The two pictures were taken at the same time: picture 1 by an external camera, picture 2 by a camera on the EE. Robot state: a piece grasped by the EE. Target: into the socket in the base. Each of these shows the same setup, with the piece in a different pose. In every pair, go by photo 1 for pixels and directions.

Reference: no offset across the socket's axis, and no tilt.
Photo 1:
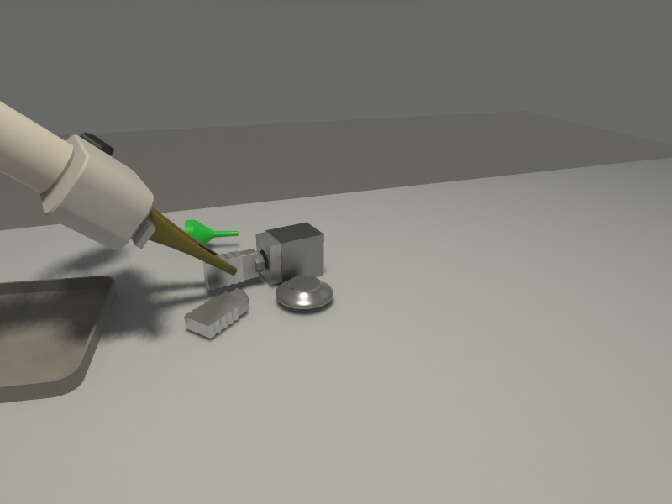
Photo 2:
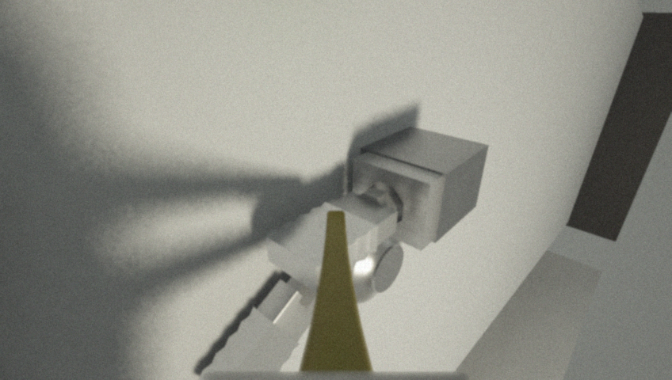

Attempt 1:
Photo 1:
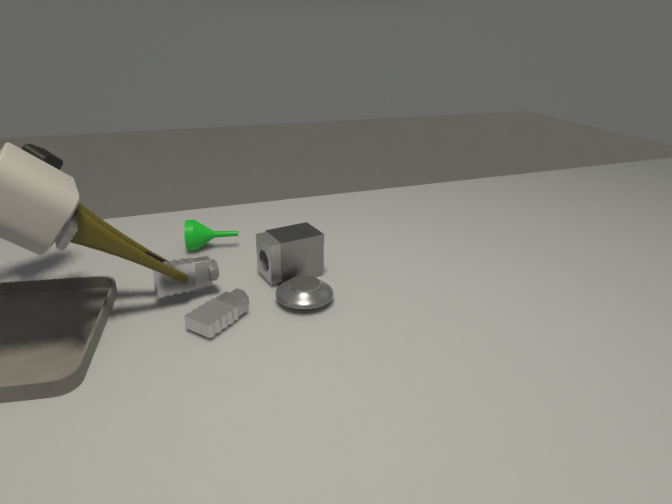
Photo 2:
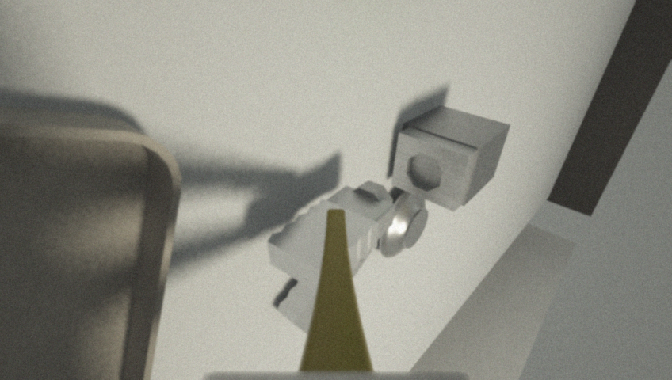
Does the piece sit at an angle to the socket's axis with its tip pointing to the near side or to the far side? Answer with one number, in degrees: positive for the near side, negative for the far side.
-4
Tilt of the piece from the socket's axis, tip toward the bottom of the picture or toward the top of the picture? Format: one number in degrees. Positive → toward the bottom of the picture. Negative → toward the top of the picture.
+2
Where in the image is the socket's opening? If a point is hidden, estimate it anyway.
(264, 260)
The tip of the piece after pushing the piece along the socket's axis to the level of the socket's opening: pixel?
(262, 258)
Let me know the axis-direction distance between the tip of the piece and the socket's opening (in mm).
50.6

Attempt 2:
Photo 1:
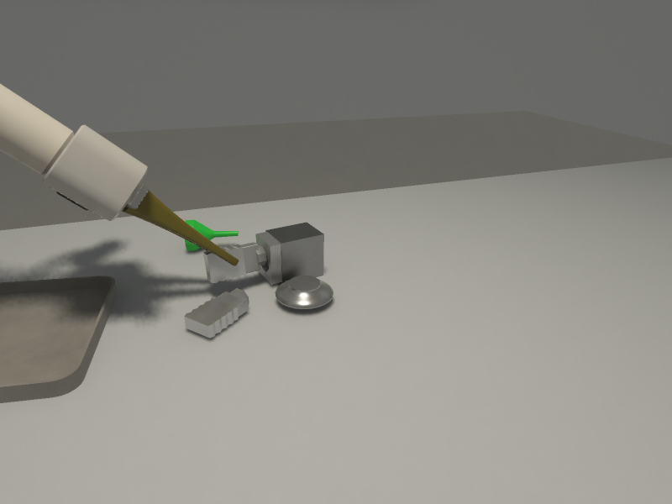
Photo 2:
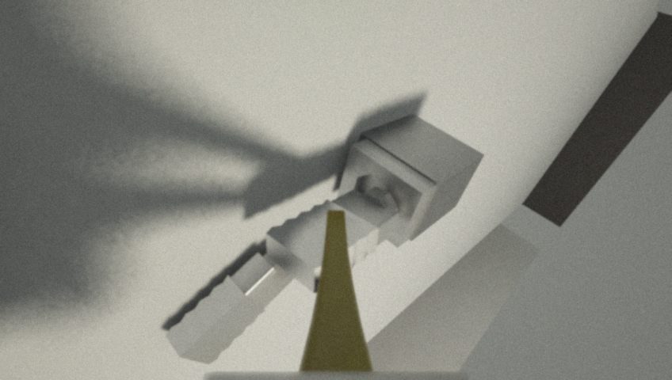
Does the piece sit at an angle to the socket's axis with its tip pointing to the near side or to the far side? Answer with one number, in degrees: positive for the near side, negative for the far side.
0
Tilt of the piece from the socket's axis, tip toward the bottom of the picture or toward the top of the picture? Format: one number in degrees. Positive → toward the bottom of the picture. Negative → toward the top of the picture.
0
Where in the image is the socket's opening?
(264, 260)
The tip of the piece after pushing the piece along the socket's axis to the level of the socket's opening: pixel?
(263, 254)
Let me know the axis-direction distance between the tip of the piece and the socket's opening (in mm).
1.3

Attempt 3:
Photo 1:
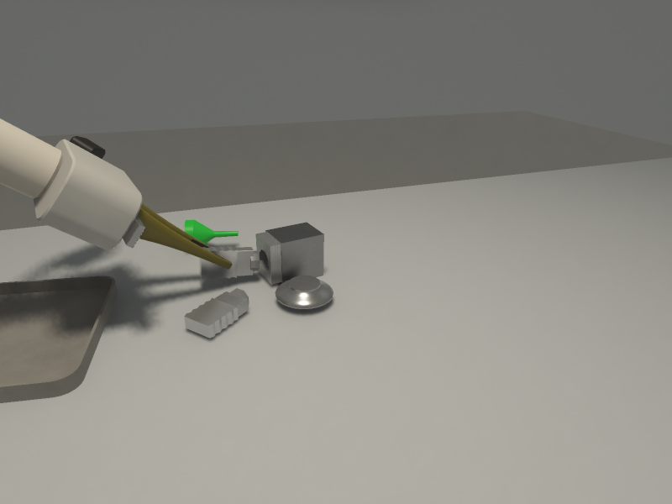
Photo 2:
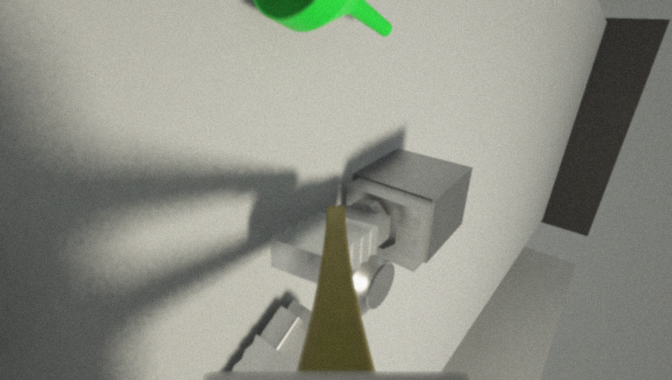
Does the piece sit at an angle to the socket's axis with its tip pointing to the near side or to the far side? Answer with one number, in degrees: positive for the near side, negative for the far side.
+6
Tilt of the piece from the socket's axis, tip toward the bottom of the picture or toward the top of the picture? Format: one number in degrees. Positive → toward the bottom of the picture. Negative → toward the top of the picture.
+10
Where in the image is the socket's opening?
(264, 260)
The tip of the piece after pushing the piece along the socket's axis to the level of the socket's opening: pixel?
(261, 260)
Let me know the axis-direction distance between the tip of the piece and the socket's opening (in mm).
3.9

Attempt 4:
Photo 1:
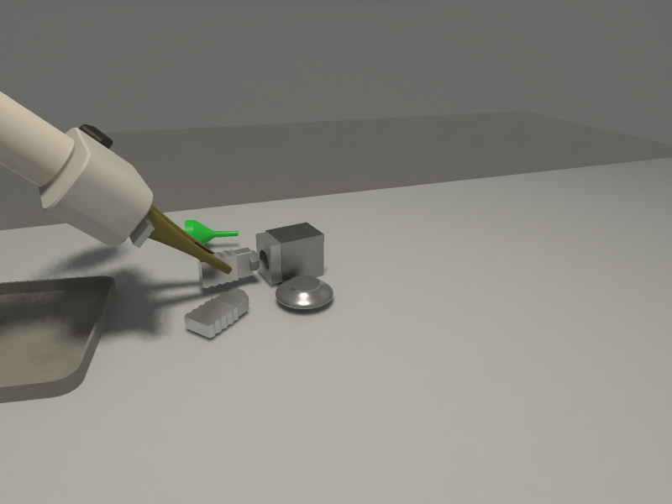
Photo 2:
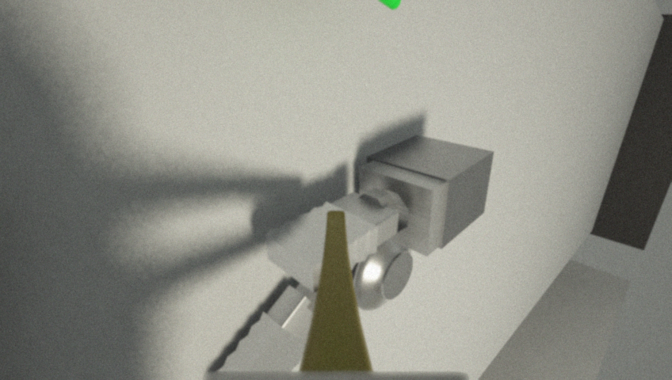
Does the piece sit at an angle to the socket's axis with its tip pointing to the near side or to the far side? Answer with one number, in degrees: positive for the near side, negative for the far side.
0
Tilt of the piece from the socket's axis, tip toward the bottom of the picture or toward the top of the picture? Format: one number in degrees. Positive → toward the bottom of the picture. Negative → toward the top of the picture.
0
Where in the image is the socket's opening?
(264, 260)
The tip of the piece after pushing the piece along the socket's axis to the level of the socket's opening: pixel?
(262, 258)
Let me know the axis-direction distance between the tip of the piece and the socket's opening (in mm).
6.9
